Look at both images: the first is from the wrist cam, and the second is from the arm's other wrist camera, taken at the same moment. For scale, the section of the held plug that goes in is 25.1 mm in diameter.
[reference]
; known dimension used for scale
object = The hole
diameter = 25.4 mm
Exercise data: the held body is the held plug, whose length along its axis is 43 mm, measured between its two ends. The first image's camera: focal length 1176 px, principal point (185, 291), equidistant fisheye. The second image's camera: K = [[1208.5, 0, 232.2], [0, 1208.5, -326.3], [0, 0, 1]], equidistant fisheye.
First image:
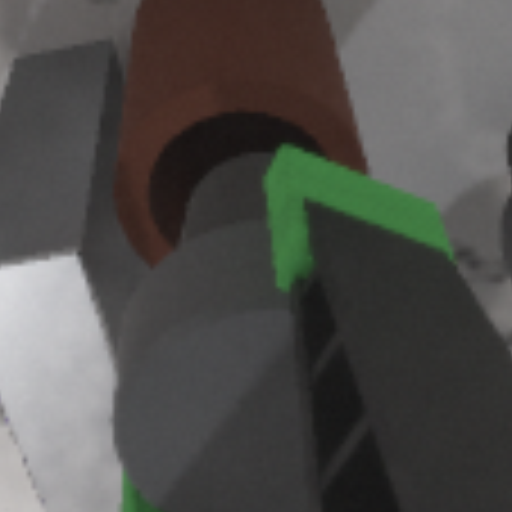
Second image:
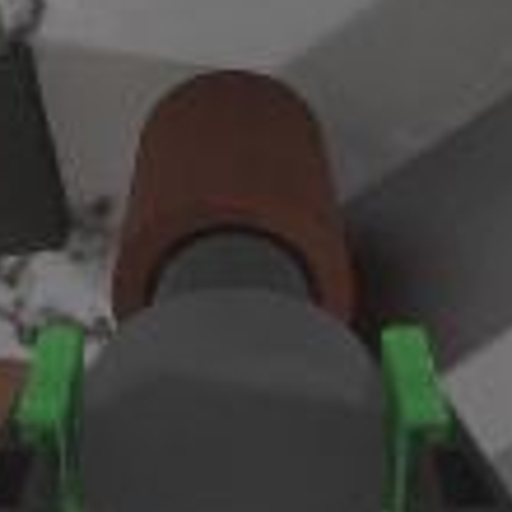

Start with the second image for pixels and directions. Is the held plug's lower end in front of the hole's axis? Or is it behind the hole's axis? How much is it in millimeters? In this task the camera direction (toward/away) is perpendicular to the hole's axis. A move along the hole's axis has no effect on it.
3 mm in front
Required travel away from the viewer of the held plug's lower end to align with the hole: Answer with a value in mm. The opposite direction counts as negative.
3
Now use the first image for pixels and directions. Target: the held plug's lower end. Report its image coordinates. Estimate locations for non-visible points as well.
(263, 218)
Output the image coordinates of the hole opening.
(242, 195)
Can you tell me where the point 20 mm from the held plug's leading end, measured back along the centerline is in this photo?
(271, 307)
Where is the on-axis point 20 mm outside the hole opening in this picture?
(248, 279)
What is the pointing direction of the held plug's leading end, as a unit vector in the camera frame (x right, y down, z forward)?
[0.01, -0.58, 0.81]
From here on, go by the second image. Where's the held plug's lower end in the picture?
(232, 297)
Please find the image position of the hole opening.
(231, 301)
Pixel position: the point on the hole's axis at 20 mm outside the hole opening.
(231, 376)
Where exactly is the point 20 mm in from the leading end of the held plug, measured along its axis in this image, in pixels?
(232, 374)
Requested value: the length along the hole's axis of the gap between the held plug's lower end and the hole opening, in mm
4
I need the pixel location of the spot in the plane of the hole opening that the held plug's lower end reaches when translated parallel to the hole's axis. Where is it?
(232, 283)
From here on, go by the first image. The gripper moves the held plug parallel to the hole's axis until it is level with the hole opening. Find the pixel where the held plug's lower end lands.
(261, 203)
